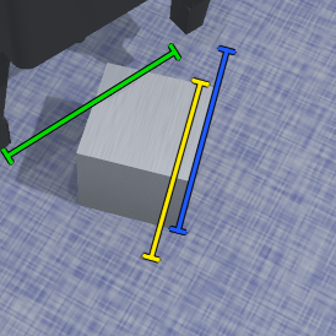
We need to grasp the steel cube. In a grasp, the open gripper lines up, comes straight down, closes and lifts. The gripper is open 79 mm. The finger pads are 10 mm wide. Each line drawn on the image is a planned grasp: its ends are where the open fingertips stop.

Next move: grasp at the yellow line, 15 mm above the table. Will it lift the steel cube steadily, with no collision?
Yes
